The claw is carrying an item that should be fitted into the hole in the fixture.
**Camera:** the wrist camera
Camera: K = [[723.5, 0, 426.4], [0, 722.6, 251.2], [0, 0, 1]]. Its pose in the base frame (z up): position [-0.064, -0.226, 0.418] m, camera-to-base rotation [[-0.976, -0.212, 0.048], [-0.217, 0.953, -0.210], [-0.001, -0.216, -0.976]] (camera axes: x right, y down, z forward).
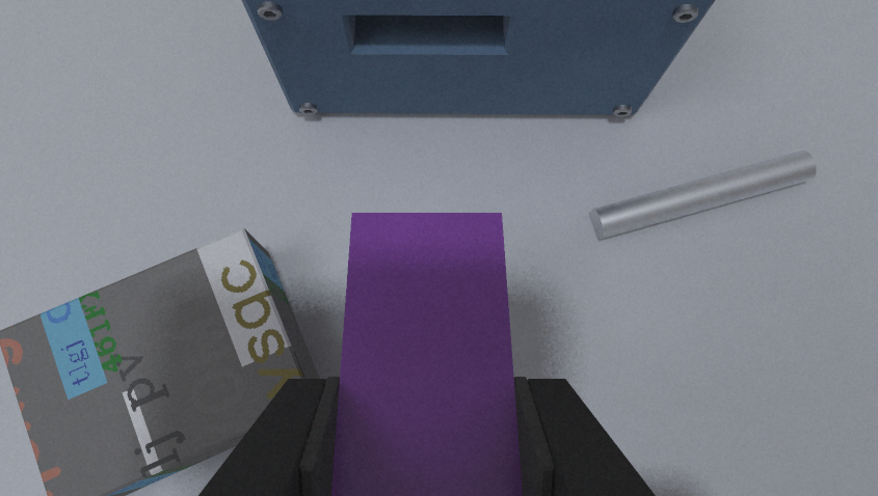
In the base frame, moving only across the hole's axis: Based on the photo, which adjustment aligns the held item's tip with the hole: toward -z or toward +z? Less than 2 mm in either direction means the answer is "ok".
+z
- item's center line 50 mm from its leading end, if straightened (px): (424, 492)

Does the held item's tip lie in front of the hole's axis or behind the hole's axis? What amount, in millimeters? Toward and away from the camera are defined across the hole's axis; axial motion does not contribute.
behind, 4.2 mm

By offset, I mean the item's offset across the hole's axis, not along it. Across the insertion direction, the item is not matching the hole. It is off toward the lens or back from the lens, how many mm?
Back from the lens, 4.2 mm.
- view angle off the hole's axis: 61°
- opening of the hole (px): (429, 36)

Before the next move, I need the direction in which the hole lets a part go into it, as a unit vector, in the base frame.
[0.21, -0.98, 0.00]
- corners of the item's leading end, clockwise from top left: (351, 212), (501, 212), (497, 243), (356, 243)

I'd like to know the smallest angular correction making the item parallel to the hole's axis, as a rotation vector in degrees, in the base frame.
[-21, -5, 0]

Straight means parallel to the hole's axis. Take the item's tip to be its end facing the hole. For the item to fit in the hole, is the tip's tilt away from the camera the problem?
Yes

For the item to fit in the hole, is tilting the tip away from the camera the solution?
No

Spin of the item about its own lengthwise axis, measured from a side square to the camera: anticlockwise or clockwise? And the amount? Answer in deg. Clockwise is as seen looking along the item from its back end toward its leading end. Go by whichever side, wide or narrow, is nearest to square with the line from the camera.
0°
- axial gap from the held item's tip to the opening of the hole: 39.7 mm
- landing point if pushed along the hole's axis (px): (428, 46)
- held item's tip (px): (426, 228)
